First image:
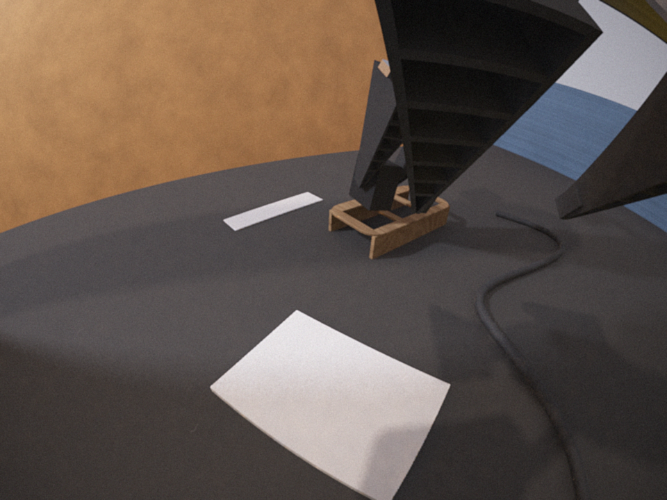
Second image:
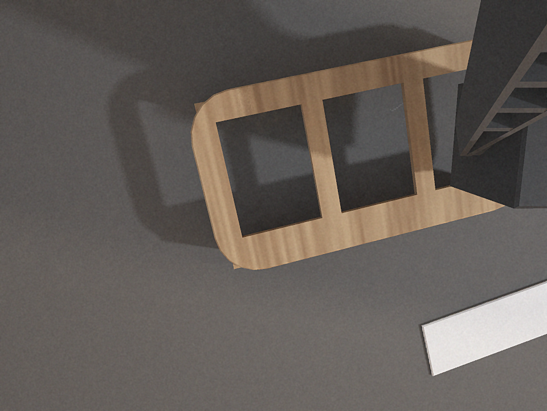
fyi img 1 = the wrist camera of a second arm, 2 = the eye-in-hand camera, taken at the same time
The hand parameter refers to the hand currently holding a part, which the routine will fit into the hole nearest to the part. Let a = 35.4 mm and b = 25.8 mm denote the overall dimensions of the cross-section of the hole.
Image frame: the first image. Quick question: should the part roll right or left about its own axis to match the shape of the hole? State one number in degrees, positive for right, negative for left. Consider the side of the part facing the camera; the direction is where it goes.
11
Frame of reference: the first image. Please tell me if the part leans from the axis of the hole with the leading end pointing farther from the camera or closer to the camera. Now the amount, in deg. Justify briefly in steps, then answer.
If it were straight, the part would be seen about 66° from end-on
It's seen about 71° from end-on
Its back end leans 71 - 66 = 5° farther from the camera, so its leading end points closer to the camera
=> closer, 5 degrees
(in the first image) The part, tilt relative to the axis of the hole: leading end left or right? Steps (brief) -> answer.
Leading end at (369, 202)
20 mm back along its center line: (375, 178)
If it were straight, that would be at (371, 178)
The difference has a component of 3.8 px right
At about 1.35 px/mm, that's 3.8 / 1.35 = 2.8 mm
Its back end leans asin(2.8 / 20) = 8° that way, so its leading end points left
=> left
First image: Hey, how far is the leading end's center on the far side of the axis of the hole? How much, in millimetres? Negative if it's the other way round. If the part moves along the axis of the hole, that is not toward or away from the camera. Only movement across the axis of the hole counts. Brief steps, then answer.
The first image: leading end at (369, 202), hole at (369, 215)
The second image: leading end at (486, 136), hole at (466, 127)
Let g be the gap along the axis, d the offset away from the first image's camera, and s the offset to the right in the first image
s ≈ -1.3 mm
In the first image it looks 9.8 mm out along the axis: 0.89 g + 0.45 d = 9.8
In the second image it looks 2.3 mm across the axis (down is positive): 0.83 d - 0.55 s = 2.3
Solving: g = 10.0 mm, d = 1.9 mm
=> 1.9
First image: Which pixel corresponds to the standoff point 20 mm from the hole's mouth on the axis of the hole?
(371, 192)
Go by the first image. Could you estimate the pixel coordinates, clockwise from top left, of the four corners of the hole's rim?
(341, 211), (365, 203), (397, 220), (373, 229)
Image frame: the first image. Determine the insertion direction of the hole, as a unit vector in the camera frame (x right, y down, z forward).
[-0.04, 0.83, 0.55]
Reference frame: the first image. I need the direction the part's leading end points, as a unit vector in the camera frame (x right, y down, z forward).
[-0.19, 0.85, 0.49]
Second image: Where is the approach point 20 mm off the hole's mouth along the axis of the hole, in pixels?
(511, 129)
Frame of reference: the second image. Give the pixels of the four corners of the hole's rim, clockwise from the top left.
(422, 78), (499, 62), (507, 172), (435, 190)
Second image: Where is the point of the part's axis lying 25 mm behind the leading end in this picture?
(540, 139)
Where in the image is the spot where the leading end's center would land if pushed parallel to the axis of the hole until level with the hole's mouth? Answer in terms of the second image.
(466, 134)
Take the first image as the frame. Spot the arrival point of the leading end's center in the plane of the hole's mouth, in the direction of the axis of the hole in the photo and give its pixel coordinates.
(367, 214)
